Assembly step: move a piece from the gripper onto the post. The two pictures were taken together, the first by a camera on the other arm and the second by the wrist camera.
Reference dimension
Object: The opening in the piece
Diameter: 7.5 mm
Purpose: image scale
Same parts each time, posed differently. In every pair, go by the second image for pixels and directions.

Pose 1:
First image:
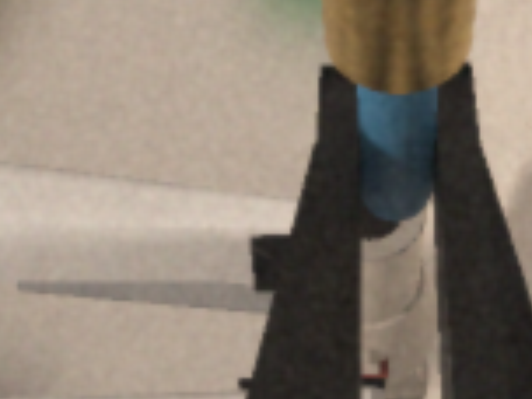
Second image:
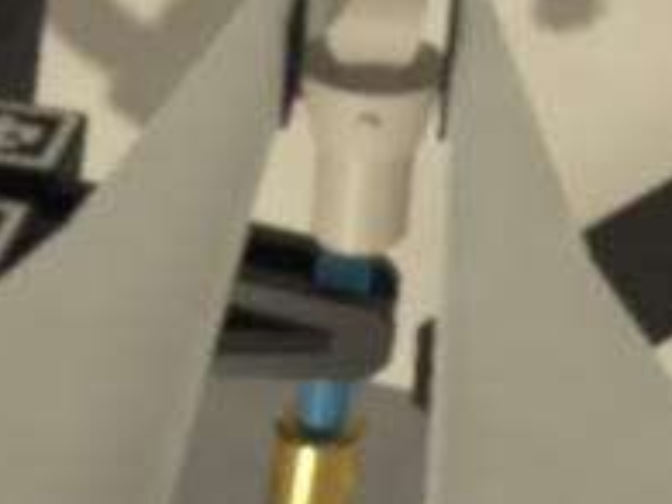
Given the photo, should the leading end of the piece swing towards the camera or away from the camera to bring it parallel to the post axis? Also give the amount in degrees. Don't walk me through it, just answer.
2.2 degrees towards
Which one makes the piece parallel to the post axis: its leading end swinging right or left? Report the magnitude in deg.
3.6 degrees left
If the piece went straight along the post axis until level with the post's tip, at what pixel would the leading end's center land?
(354, 260)
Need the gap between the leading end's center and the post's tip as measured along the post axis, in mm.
4.6

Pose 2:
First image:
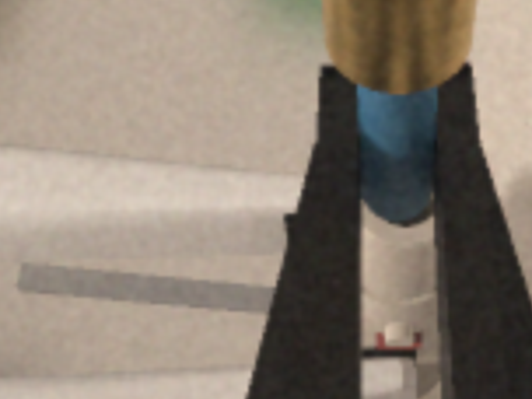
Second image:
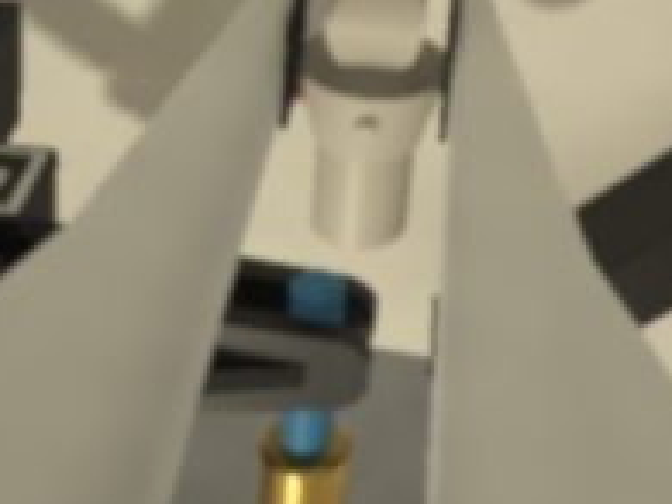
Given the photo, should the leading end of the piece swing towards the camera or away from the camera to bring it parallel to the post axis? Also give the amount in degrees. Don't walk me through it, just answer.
2.1 degrees towards
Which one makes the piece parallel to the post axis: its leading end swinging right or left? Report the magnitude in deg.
0.2 degrees right
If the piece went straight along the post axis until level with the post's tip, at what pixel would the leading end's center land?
(353, 276)
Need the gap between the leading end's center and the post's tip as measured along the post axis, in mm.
8.2

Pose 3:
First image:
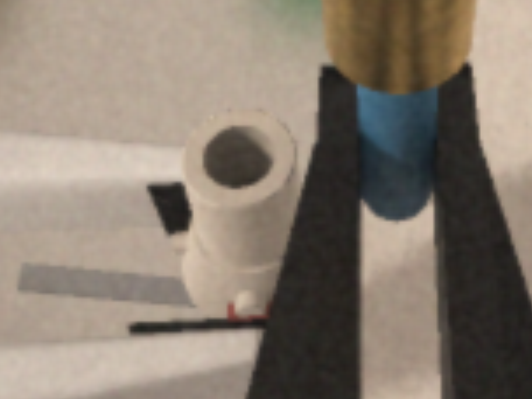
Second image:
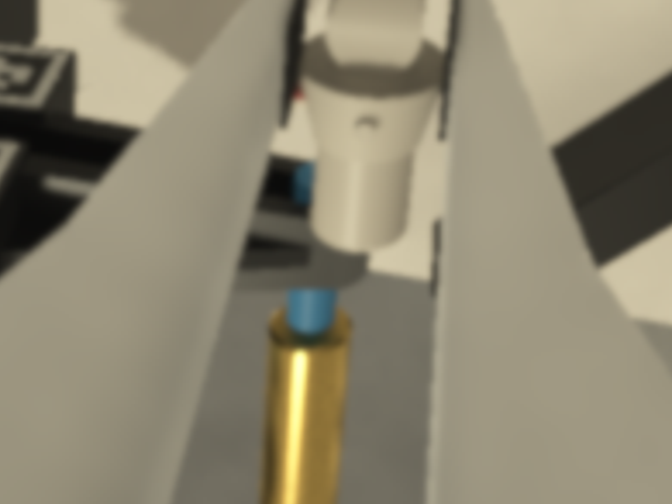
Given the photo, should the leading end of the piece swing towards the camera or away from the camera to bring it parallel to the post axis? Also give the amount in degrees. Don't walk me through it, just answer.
0.0 degrees
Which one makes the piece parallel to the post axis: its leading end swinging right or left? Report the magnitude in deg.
0.0 degrees
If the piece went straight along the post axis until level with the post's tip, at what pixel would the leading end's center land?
(358, 241)
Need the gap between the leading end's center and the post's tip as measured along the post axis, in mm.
2.7

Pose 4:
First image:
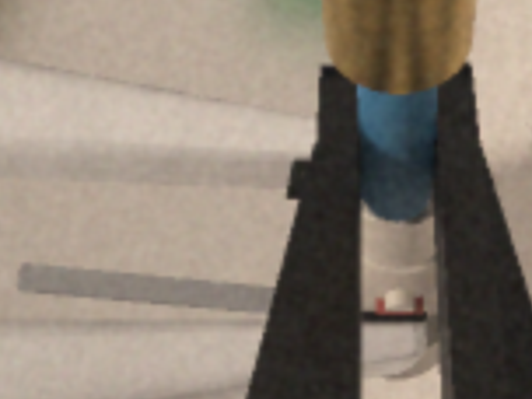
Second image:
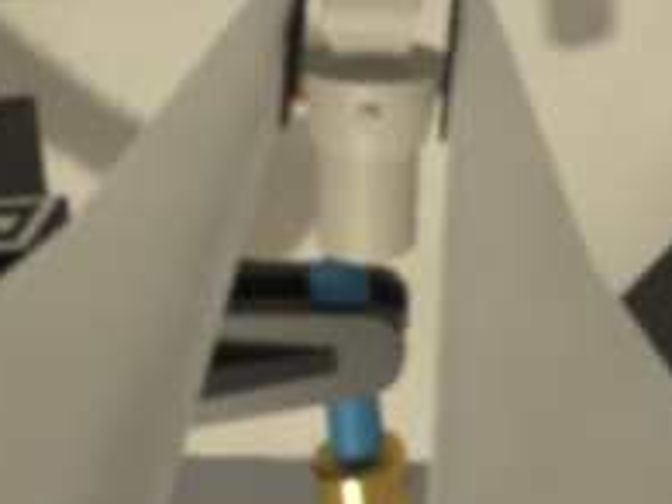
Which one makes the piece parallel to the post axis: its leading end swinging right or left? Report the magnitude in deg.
7.1 degrees right
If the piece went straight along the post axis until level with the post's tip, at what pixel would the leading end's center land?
(368, 256)
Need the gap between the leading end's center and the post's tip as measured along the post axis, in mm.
1.8

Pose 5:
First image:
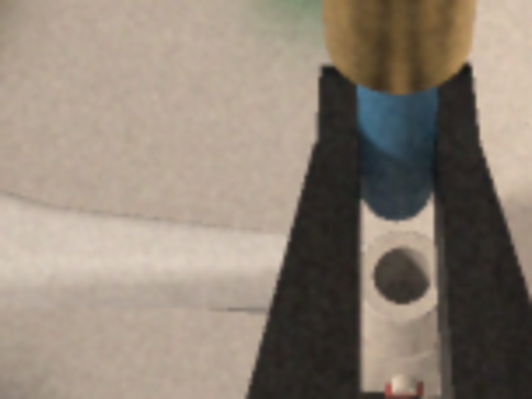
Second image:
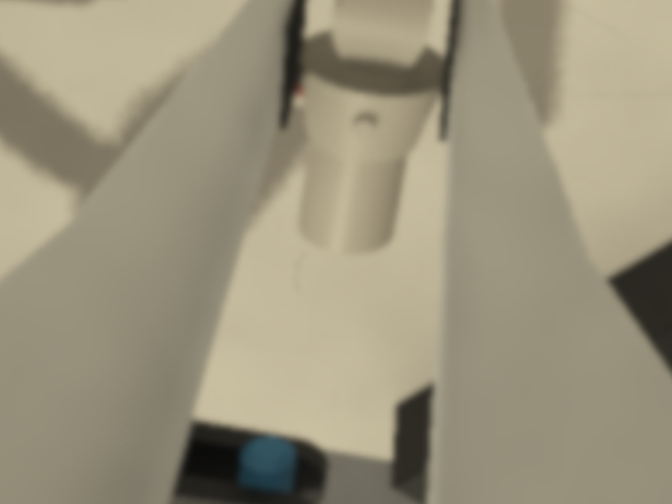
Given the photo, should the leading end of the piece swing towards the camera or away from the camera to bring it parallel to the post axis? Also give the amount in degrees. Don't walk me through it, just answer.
0.5 degrees away
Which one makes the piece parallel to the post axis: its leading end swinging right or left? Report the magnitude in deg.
3.1 degrees right
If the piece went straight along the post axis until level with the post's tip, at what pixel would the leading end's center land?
(322, 444)
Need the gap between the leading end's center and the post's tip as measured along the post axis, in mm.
33.7

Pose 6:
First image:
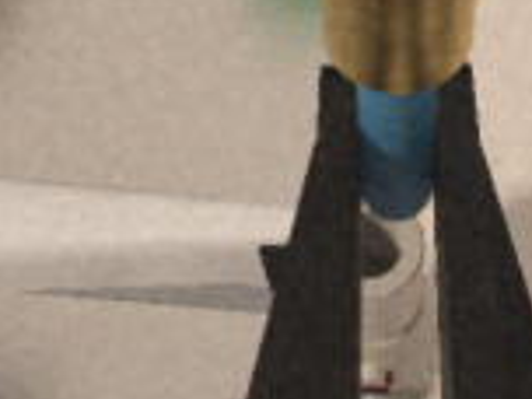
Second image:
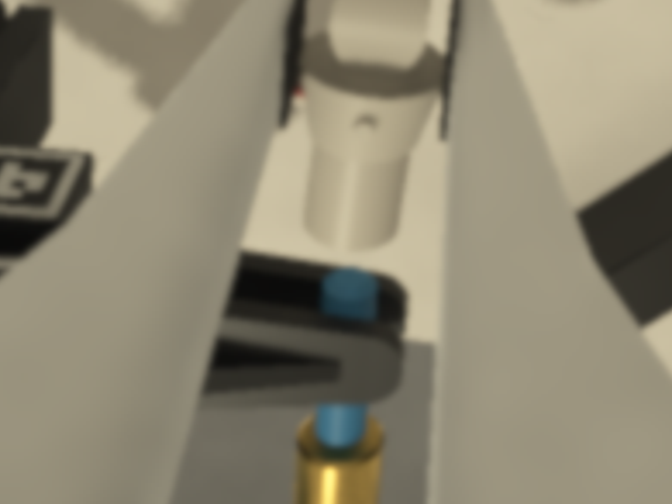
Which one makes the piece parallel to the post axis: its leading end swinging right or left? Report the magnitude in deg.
3.9 degrees right
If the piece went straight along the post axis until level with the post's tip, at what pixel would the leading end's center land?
(346, 290)
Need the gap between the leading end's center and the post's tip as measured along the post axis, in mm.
10.1
